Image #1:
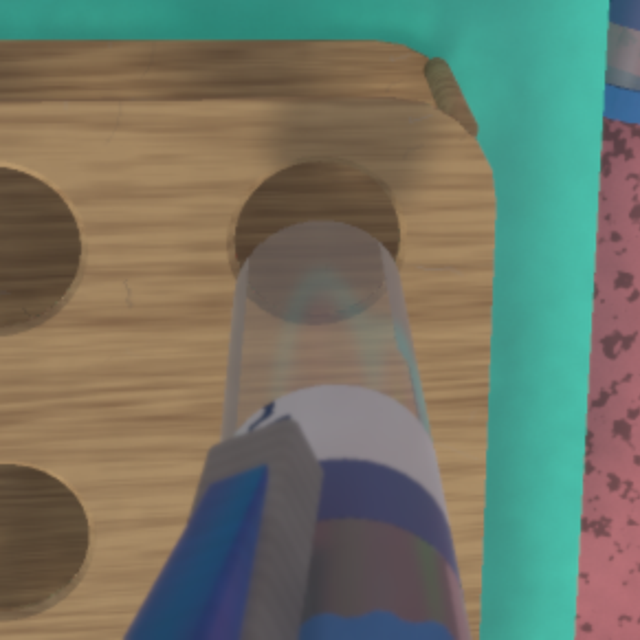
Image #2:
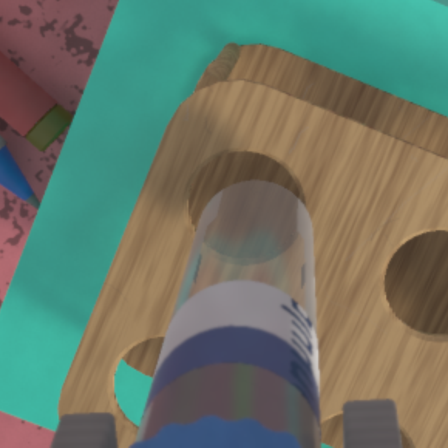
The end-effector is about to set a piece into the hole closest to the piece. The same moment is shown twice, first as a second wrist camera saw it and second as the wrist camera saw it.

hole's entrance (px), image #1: [318, 241]
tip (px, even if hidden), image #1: [318, 294]
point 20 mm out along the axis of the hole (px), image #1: [319, 296]
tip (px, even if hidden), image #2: [255, 233]
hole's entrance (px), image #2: [244, 207]
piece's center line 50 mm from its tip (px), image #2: [238, 370]
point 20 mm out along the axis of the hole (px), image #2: [232, 245]
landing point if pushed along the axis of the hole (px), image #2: [260, 213]
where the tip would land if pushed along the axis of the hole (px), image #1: [317, 265]
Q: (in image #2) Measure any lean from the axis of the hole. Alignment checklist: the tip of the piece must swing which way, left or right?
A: right
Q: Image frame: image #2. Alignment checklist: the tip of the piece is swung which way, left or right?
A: left
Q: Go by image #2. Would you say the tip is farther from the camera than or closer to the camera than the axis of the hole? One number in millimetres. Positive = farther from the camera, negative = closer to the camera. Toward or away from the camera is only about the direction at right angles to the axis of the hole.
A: +0.5
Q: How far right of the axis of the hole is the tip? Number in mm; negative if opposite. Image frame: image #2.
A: +3.9
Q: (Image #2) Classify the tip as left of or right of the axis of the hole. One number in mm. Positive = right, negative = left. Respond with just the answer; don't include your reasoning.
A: +3.9
